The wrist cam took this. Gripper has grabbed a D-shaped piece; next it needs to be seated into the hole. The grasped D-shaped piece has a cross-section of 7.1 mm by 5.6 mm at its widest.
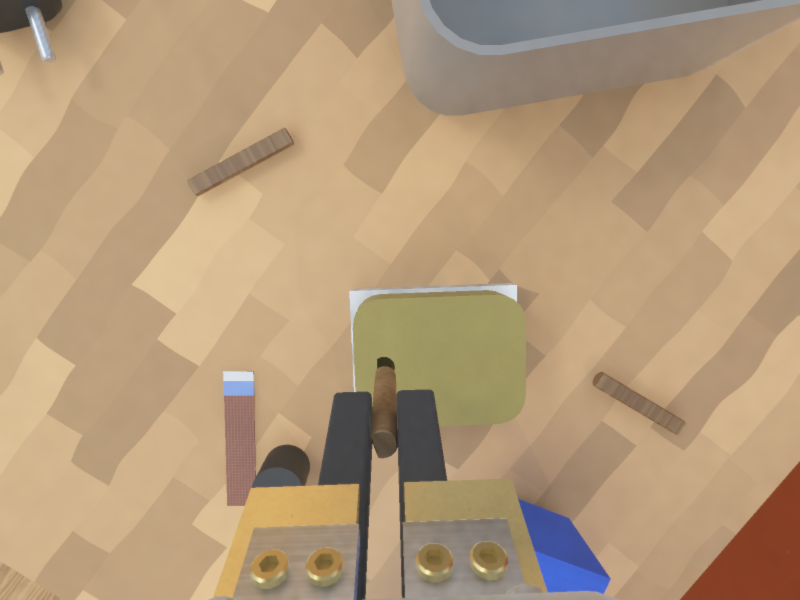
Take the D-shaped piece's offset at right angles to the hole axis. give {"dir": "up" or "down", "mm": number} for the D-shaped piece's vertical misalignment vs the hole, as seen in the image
{"dir": "up", "mm": 4}
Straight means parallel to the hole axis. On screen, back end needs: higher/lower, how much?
Higher, 4.9°
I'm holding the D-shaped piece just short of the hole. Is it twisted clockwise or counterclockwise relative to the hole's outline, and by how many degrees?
Counterclockwise, 17.5 degrees.
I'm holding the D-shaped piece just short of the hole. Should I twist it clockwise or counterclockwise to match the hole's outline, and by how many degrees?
Clockwise, 17.5 degrees.
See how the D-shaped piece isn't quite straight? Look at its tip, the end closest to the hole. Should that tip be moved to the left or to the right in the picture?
Left
